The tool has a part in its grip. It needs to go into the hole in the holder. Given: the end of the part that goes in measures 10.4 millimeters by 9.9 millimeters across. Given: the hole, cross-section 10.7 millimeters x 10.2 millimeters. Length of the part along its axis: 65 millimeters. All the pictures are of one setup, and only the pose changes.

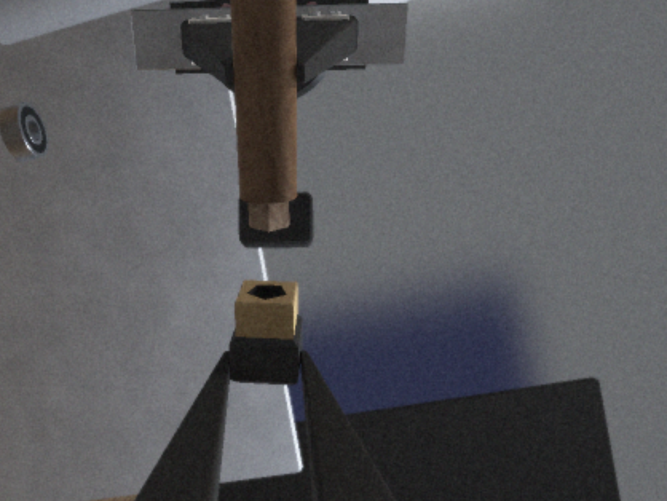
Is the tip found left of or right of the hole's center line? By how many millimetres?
Right, 0.5 mm
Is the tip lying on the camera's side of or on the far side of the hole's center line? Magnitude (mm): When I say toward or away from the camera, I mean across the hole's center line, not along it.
Far side, 4.4 mm
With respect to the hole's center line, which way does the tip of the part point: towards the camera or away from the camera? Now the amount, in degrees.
Away, 2°
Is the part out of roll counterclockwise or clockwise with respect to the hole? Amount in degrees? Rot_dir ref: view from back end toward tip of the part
Counterclockwise, 6°

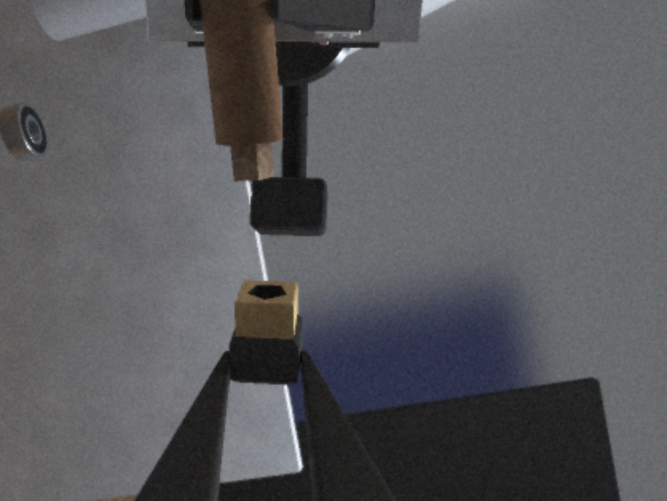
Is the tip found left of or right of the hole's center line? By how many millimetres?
Left, 3.7 mm
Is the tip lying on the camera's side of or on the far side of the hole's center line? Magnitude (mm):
Far side, 1.2 mm
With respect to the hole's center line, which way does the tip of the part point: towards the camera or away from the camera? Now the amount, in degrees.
Towards, 6°
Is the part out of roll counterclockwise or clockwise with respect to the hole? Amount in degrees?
Counterclockwise, 25°

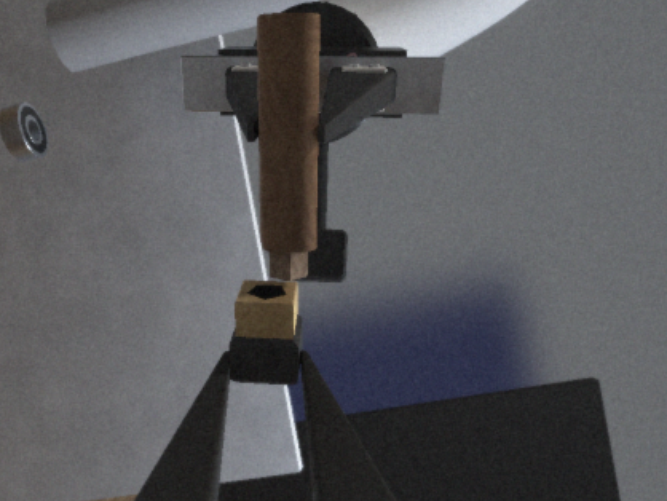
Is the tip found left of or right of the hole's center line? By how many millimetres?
Right, 5.5 mm
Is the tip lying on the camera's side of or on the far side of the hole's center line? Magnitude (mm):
Far side, 6.3 mm
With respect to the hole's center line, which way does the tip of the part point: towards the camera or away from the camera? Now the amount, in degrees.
Towards, 5°
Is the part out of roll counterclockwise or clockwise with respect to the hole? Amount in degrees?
Counterclockwise, 11°

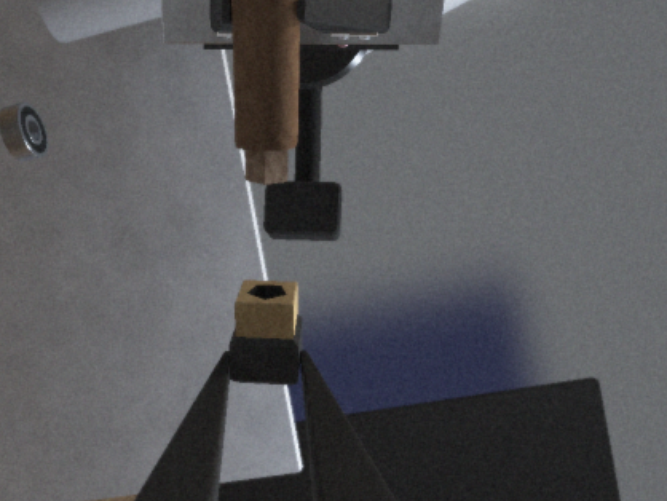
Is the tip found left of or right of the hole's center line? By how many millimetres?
0.0 mm
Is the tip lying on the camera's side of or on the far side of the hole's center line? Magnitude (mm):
0.0 mm
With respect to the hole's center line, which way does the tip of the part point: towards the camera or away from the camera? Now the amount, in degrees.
0°
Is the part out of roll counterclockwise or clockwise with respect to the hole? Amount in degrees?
0°

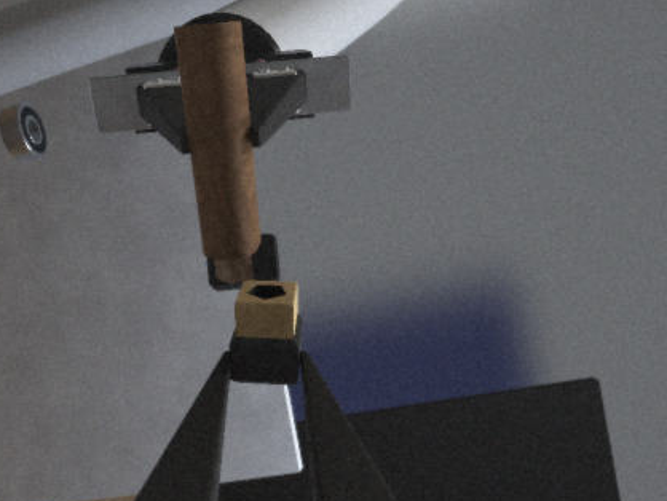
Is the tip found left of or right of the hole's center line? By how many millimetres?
Left, 8.5 mm
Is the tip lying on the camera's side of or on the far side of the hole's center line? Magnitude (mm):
Far side, 9.3 mm
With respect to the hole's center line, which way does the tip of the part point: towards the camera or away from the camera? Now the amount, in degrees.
Towards, 1°
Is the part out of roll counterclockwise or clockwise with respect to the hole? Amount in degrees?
Clockwise, 3°

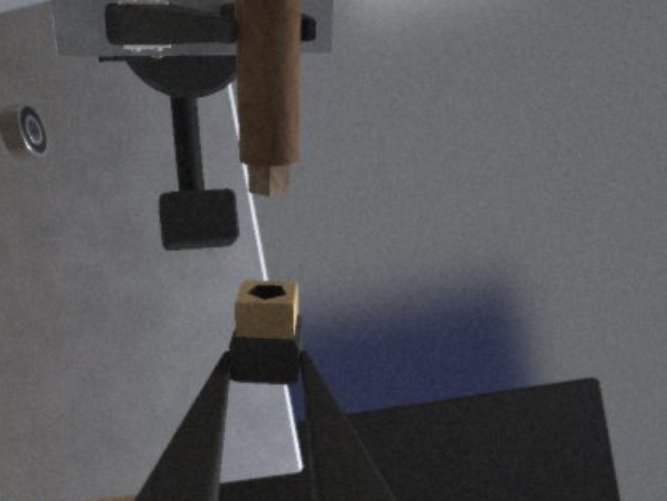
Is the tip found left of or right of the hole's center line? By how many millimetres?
Right, 0.4 mm
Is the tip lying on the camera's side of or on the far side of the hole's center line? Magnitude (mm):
Far side, 3.4 mm
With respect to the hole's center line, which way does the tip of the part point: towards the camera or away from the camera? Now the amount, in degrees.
Away, 3°
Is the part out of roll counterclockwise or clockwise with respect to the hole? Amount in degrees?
Counterclockwise, 8°

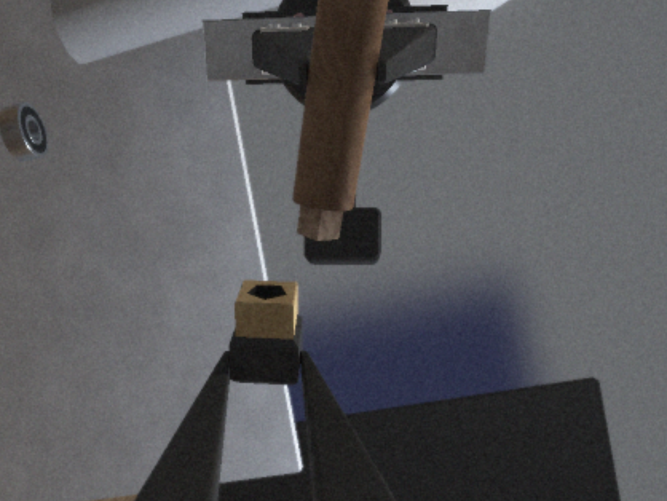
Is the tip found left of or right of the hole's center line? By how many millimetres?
Right, 12.7 mm
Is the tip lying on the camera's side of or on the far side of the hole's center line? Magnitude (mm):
Camera's side, 5.3 mm
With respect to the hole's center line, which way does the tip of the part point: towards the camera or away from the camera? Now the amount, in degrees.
0°
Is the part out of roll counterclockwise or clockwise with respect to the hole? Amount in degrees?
0°

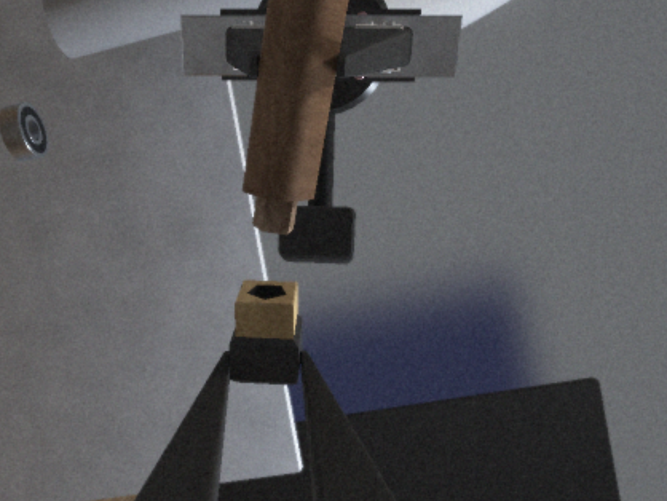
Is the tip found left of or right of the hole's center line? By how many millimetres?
Right, 1.5 mm
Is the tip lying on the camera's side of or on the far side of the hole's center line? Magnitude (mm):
Camera's side, 4.2 mm
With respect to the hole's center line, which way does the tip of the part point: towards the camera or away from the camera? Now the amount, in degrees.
Towards, 5°
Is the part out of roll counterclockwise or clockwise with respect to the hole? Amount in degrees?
Clockwise, 26°
